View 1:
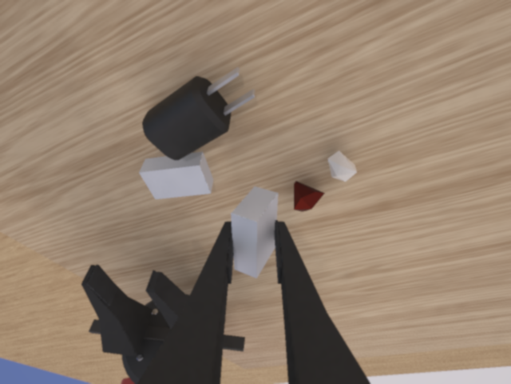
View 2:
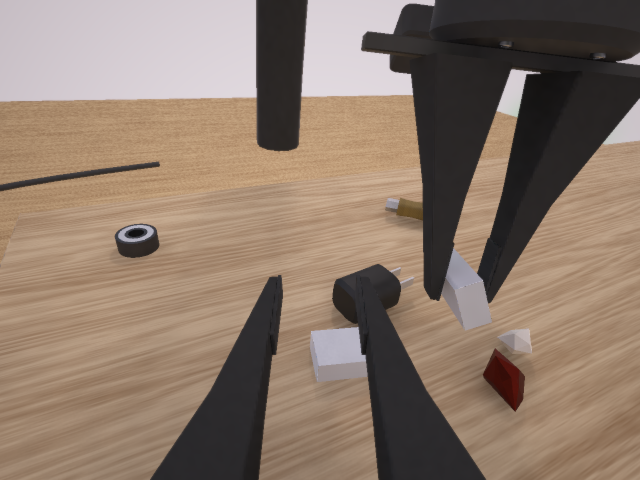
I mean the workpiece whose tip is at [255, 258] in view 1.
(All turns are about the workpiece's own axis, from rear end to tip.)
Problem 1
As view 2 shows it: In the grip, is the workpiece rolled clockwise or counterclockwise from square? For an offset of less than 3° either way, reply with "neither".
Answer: Counterclockwise
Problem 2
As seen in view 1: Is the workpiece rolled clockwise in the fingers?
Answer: Yes
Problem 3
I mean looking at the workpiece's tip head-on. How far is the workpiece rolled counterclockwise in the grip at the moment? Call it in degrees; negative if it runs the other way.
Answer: 26
